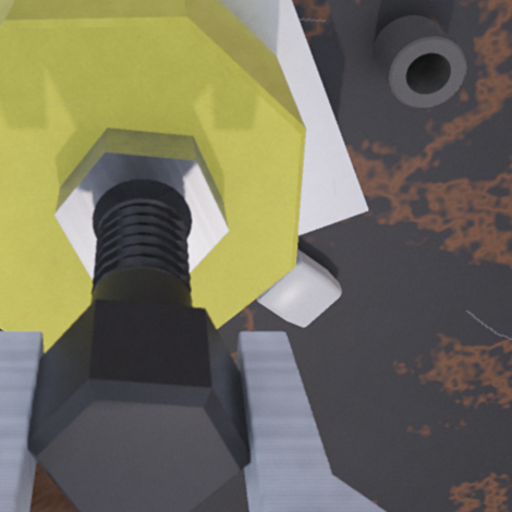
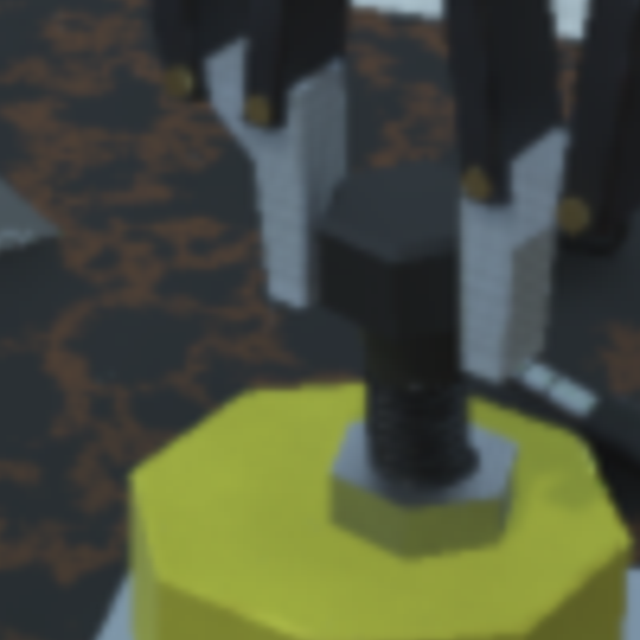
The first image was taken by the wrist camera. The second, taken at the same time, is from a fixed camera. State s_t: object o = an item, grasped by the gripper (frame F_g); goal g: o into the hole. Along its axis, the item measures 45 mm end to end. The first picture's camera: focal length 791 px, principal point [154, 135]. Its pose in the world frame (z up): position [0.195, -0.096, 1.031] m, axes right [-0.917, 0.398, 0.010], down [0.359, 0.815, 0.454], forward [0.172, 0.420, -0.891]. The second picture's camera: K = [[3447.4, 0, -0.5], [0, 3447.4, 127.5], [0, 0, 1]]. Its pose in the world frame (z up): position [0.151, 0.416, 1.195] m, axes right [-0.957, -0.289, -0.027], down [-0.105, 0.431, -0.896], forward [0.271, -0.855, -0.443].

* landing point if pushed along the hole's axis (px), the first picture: [142, 230]
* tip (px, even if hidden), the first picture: [142, 232]
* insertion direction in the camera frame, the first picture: [-0.01, -0.45, 0.89]
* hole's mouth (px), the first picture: [142, 222]
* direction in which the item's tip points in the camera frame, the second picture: [0.08, 0.87, 0.49]
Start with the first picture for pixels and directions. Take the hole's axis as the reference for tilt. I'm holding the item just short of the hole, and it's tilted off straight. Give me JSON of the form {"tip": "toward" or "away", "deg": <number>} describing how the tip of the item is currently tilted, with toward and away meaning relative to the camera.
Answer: {"tip": "toward", "deg": 4}
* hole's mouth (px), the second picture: [424, 458]
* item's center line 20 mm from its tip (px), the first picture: [141, 315]
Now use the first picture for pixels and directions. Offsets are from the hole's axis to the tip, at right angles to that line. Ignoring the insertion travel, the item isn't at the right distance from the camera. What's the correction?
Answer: Bring it closer to the camera.
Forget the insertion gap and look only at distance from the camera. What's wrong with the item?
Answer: Too far from the camera.
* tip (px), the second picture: [418, 458]
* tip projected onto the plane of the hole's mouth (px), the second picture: [418, 462]
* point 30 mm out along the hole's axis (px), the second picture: [429, 285]
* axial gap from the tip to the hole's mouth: 0.7 mm
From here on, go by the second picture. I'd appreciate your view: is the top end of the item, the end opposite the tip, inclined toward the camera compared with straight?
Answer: Yes
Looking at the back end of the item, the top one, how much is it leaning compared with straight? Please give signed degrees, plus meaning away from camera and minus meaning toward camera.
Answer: -3°
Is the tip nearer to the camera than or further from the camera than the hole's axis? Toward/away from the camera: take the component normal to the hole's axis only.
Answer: nearer
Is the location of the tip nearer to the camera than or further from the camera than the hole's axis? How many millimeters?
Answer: 1.3 mm nearer
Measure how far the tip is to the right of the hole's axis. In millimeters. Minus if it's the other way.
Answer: -0.8
